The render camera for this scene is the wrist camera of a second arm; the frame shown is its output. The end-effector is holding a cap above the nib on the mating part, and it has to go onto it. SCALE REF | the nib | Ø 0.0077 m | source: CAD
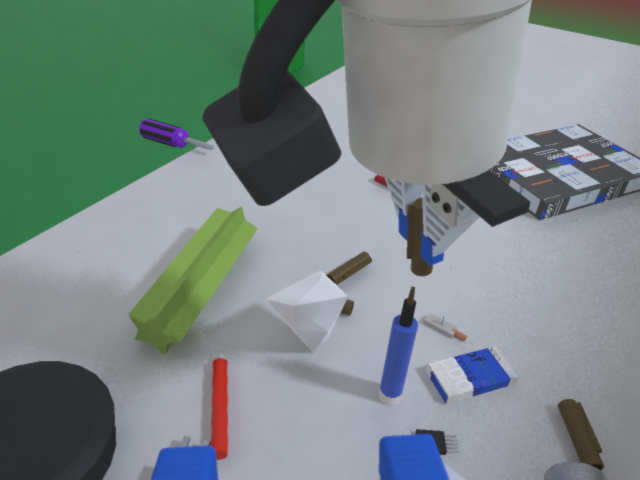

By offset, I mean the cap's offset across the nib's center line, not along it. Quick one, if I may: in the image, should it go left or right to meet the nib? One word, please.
left
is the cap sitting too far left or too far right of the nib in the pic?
too far right
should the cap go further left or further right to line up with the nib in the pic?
further left
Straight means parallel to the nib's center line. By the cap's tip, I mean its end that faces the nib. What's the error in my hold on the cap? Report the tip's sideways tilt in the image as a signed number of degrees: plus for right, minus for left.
6°
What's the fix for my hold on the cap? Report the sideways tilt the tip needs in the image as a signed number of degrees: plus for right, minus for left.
-6°
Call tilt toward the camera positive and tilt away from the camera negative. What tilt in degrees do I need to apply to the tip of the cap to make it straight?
+6°
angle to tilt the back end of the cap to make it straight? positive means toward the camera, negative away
-6°
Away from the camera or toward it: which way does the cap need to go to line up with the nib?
toward
